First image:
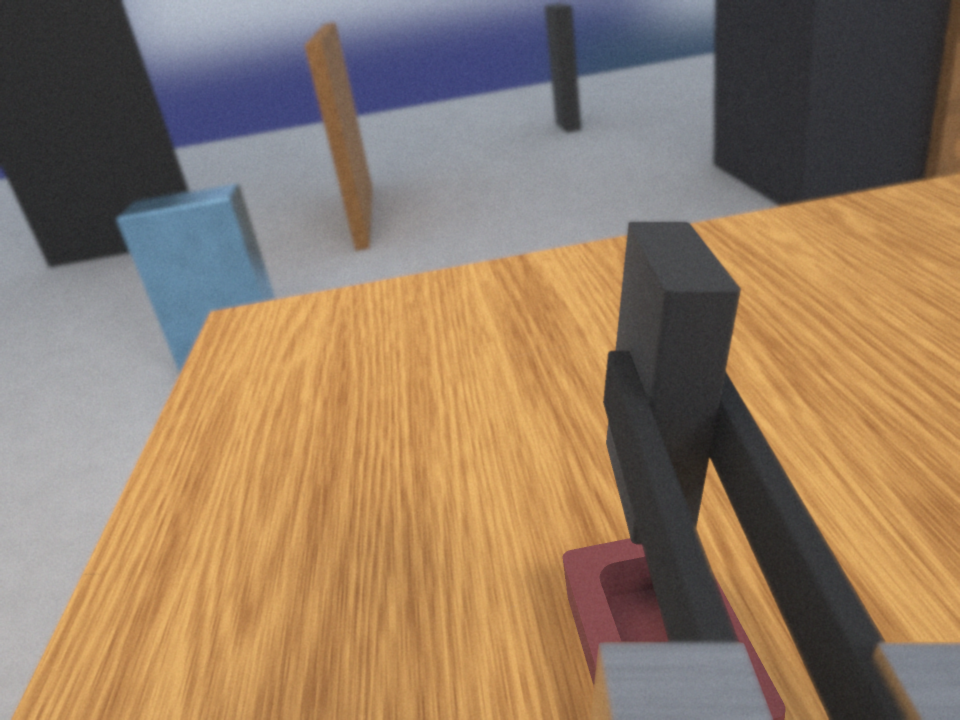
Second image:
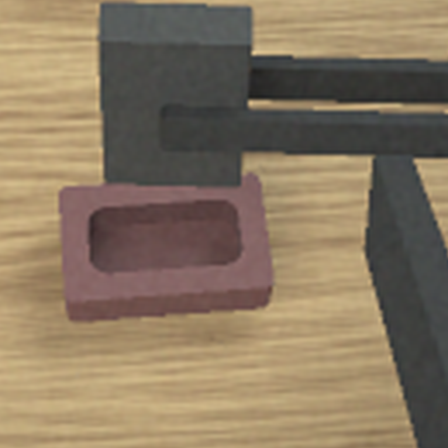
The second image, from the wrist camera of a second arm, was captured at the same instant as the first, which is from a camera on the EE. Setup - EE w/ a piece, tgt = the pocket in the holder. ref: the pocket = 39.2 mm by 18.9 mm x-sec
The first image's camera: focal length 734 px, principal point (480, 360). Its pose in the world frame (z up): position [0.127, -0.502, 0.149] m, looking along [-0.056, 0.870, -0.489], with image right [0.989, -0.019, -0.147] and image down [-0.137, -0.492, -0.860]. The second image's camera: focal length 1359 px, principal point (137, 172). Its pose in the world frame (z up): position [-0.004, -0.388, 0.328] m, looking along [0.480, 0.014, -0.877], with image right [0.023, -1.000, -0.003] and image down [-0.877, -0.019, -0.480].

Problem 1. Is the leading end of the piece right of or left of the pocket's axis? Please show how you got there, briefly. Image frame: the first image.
Lower end at (645, 487), pocket at (659, 622)
Gap along the axis ≈ 39.8 mm
Pushed straight in, it lands at (652, 628)
Its miss has a component of 7.2 px left
Scale that way ≈ 4.67 px/mm
Offset = 7.2 / 4.67 = 1.5 mm
Final answer: left

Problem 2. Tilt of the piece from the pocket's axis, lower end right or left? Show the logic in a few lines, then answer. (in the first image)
Lower end at (645, 487)
30 mm back along its center line: (664, 350)
If it were straight, that would be at (639, 353)
The difference has a component of 25.5 px right
At about 5.94 px/mm, that's 25.5 / 5.94 = 4.3 mm
Its tail end leans asin(4.3 / 30) = 8° that way, so its lower end points left
Final answer: left

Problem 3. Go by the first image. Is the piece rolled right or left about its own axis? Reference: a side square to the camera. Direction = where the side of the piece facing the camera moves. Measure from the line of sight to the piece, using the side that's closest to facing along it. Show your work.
Across its lower end, its midline runs from (617, 487) to (674, 487)
Square to the camera, that would run from (617, 482) to (675, 492)
So it's rolled about 16° right
Final answer: right

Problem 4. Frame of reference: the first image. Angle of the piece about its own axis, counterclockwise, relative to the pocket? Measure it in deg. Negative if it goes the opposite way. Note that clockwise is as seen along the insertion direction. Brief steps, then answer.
Across its lower end, its midline runs from (617, 487) to (674, 487)
Matched to the pocket, that would run from (618, 489) to (673, 485)
So it's rolled about 7° clockwise
Final answer: -7

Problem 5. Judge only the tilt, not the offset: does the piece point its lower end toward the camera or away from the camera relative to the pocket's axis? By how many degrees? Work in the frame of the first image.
toward, 2°

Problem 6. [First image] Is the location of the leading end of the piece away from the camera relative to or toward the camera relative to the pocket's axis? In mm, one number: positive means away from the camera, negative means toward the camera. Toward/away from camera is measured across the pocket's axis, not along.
-1.7
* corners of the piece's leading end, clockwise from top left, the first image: (605, 440), (657, 440), (695, 544), (632, 544)
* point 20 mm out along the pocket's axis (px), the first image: (656, 556)
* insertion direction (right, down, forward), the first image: [0.15, 0.86, 0.49]
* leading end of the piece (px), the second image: (172, 167)
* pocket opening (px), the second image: (164, 235)
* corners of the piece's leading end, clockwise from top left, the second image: (106, 146), (240, 150), (240, 188), (103, 184)
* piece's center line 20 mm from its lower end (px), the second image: (173, 111)
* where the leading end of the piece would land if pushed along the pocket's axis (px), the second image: (169, 242)

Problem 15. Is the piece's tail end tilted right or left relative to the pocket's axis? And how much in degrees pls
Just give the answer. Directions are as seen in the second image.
left, 1°

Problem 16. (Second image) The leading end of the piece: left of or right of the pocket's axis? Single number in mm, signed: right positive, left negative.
1.4

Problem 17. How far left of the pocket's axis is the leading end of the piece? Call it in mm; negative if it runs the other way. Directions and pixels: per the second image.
-1.4
